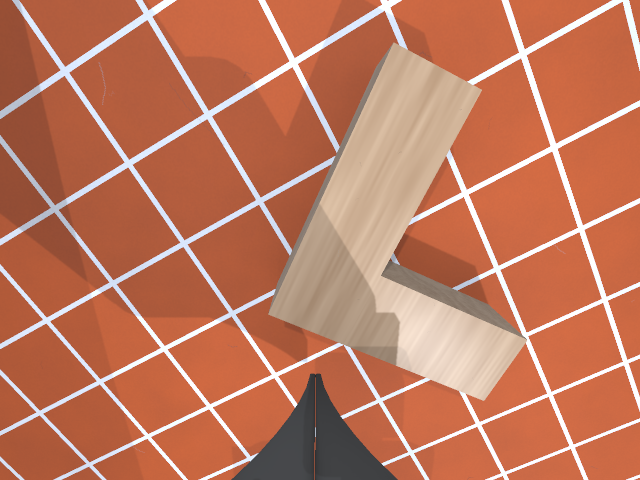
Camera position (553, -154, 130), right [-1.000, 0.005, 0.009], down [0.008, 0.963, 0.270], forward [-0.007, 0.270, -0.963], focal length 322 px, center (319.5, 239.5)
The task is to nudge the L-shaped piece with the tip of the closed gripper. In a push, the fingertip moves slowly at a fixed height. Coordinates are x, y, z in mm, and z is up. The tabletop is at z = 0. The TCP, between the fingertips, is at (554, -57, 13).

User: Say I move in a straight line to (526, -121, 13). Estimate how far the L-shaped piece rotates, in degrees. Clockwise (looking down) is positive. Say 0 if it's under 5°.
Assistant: 0

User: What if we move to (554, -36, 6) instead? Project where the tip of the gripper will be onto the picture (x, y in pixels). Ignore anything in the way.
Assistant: (315, 409)
